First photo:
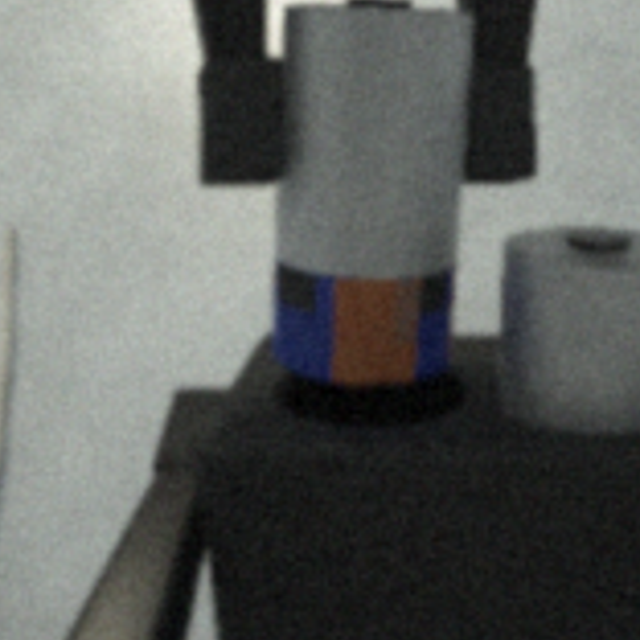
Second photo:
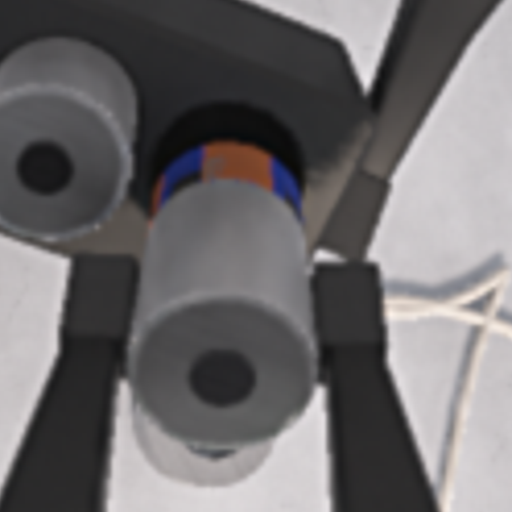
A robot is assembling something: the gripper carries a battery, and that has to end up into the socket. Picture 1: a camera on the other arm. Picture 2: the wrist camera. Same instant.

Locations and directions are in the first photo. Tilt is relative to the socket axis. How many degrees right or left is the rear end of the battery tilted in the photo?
3° right.

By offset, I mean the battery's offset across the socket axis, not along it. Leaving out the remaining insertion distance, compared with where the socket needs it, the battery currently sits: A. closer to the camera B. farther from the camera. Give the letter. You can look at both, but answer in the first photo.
B

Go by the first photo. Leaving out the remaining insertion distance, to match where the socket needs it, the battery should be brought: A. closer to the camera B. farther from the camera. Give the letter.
A

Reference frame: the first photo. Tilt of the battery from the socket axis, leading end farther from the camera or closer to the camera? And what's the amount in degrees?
0°
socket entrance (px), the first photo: (372, 388)
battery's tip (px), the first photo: (362, 355)
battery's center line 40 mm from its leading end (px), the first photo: (374, 78)
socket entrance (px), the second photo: (226, 176)
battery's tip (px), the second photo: (226, 211)
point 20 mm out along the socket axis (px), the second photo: (230, 229)
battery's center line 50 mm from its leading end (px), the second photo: (222, 375)
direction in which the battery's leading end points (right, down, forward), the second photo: [0.00, -0.45, 0.89]
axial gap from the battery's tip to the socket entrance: 3.2 mm
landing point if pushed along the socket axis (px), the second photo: (226, 203)
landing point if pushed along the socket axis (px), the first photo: (362, 375)

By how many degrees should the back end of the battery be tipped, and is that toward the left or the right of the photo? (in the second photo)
3°, toward the right.

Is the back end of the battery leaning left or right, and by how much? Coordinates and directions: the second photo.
Left, 3°
